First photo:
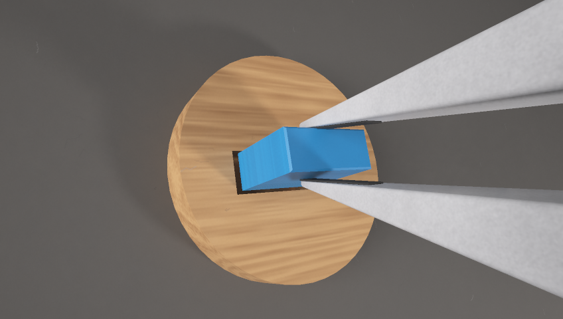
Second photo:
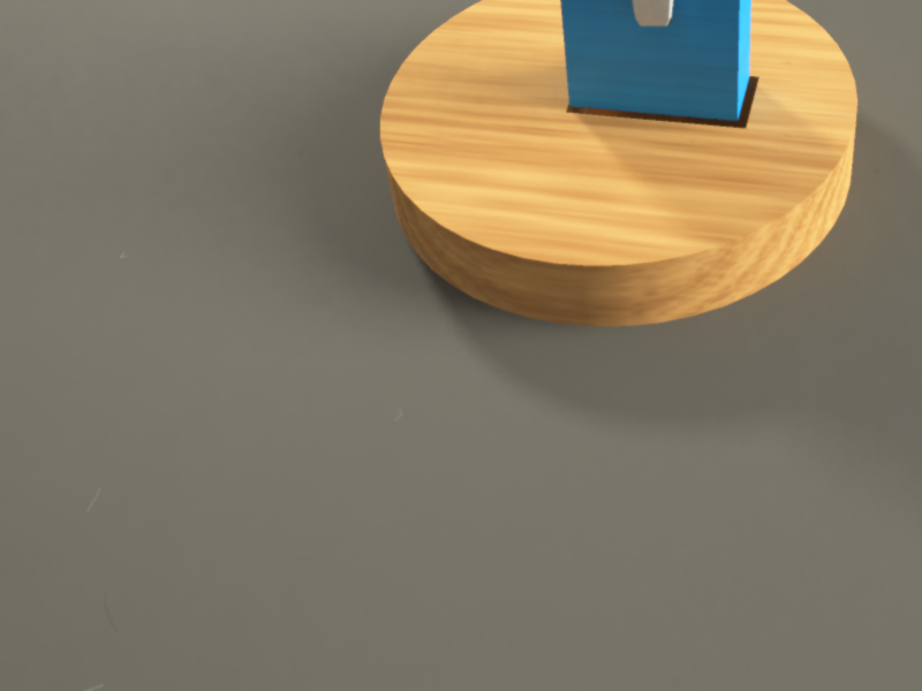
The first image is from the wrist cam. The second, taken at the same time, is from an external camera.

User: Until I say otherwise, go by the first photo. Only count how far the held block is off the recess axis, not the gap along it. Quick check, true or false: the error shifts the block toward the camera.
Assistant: False
